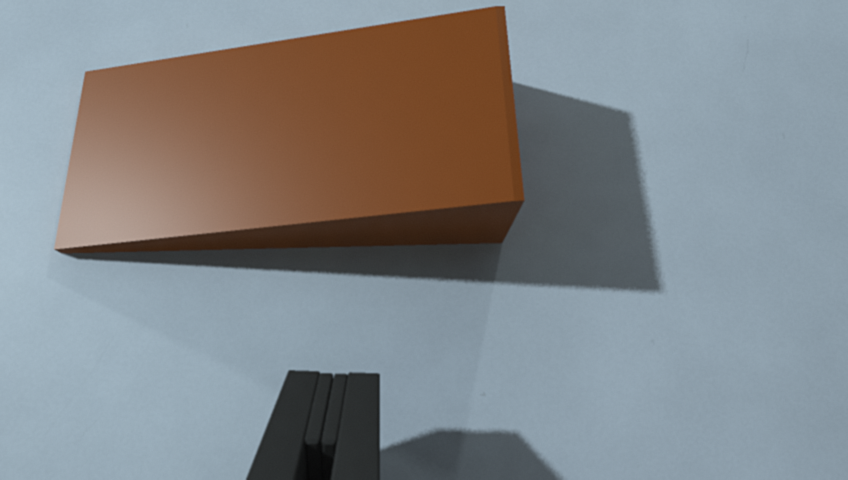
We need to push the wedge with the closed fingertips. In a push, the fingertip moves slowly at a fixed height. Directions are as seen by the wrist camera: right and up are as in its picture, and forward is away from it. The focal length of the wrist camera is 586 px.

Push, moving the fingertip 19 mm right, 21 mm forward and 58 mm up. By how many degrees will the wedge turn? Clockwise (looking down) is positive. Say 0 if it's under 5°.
-29

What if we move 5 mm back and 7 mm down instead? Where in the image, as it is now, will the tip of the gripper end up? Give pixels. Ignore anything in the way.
(330, 466)
